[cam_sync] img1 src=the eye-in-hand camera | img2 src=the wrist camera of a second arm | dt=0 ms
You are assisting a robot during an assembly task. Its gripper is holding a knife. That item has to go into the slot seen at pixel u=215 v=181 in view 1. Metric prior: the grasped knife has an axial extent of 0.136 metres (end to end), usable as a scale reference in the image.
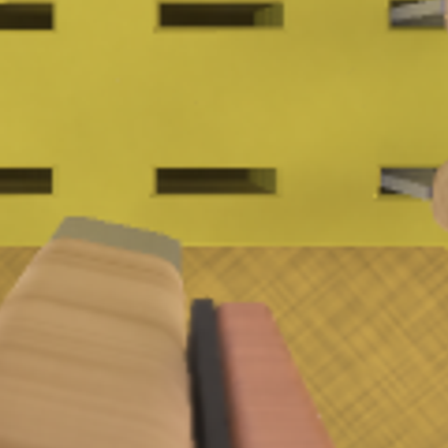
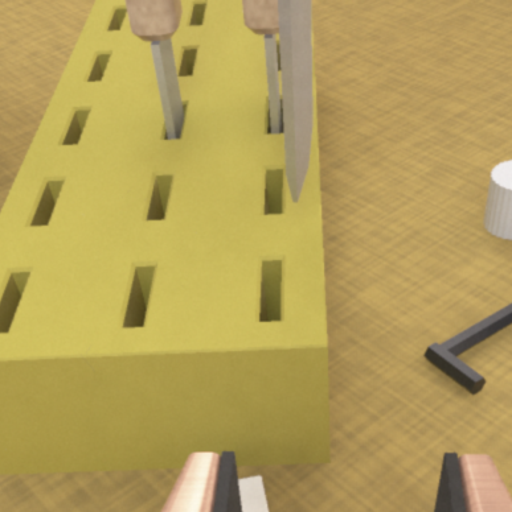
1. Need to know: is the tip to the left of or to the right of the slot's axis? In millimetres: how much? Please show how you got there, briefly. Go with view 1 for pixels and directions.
Tip at [123, 228], slot at [215, 181]
Gap along the axis ≈ 9.7 mm
Pushed straight in, it lands at [120, 221]
Its miss has a component of 94.5 px to the left
Scale that way ≈ 6.07 px/mm
Offset = 94.5 / 6.07 = 15.6 mm
Answer: 15.6 mm left

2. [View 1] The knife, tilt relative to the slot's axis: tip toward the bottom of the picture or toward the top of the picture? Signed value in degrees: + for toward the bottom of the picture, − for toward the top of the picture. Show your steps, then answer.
Tip at [123, 228]
50 mm back along its center line: [106, 285]
If it were straight, that would be at [144, 277]
The difference has a component of 8.2 px toward the bottom of the picture
At about 8.33 px/mm, that's 8.2 / 8.33 = 1.0 mm
Its tail end leans asin(1.0 / 50) = 1° that way, so its tip points toward the top of the picture
Answer: -1

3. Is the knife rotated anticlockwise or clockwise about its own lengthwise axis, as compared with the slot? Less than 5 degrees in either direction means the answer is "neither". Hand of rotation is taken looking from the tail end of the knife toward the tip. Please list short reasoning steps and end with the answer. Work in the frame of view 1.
Across its tip, its midline runs from [84, 220] to [161, 236]
Matched to the slot, that would run from [84, 227] to [162, 228]
So it's rolled about 11° clockwise
Answer: Clockwise

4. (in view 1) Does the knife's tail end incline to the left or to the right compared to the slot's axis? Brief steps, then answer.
Tip at [123, 228]
50 mm back along its center line: [106, 285]
If it were straight, that would be at [144, 277]
The difference has a component of 37.0 px to the left
At about 8.46 px/mm, that's 37.0 / 8.46 = 4.4 mm
Its tail end leans asin(4.4 / 50) = 5° that way, so its tip points to the right
Answer: Left

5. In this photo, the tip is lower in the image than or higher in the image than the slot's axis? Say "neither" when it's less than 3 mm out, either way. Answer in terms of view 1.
Lower

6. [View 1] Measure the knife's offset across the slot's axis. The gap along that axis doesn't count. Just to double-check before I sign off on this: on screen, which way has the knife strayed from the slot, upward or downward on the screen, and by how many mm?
Downward, 6.7 mm

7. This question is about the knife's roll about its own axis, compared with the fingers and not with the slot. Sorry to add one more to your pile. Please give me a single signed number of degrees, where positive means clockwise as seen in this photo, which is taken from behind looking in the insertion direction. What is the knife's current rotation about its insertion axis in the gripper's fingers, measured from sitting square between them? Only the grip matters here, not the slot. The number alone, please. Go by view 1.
11

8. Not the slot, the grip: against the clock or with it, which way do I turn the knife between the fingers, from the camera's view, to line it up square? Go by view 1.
against
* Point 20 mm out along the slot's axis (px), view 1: [232, 192]
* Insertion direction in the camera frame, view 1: [0.05, -0.20, 0.98]
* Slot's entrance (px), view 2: [273, 188]
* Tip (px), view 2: [300, 183]
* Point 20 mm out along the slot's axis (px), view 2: [266, 100]
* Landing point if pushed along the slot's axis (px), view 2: [302, 225]
